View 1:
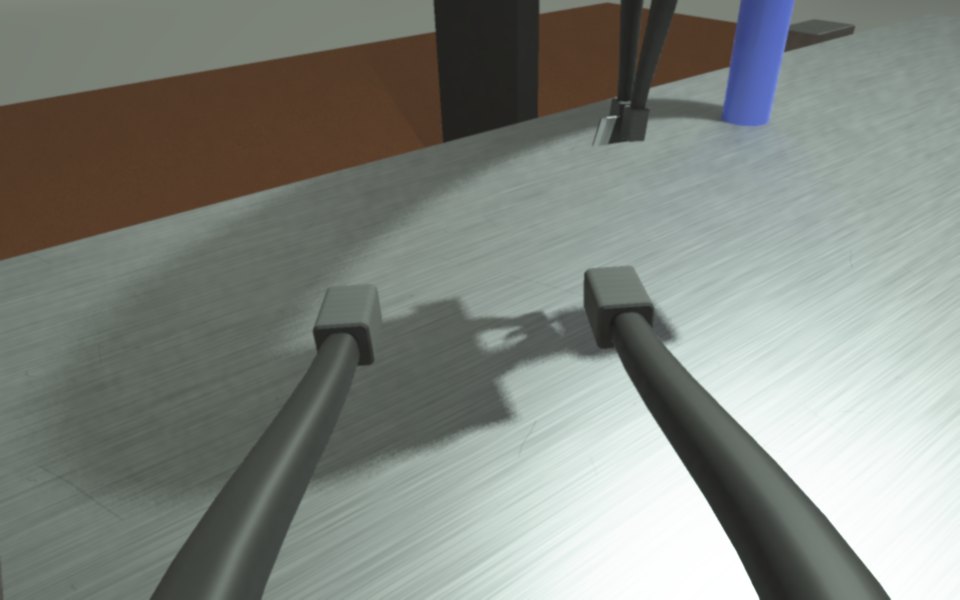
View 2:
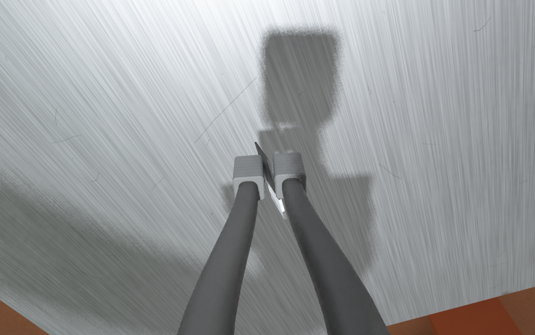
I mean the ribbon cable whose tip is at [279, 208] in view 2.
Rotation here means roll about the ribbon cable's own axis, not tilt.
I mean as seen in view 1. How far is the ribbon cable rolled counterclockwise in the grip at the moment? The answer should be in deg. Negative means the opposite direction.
-16
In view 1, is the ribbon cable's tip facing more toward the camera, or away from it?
toward
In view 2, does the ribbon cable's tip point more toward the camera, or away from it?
away
